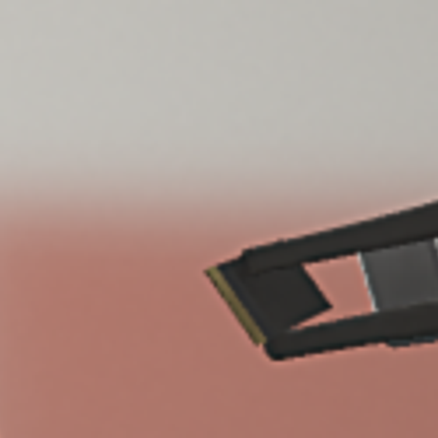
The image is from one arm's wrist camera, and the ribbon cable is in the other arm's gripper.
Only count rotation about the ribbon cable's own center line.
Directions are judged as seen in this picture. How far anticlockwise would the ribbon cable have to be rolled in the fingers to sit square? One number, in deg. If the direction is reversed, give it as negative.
-18.6

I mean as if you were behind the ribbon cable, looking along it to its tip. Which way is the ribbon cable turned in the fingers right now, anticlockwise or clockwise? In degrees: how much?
clockwise, 18.6°

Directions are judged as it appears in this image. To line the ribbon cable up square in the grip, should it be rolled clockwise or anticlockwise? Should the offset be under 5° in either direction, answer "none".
clockwise

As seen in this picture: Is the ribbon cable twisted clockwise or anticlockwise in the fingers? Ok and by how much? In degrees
anticlockwise, 18.6°
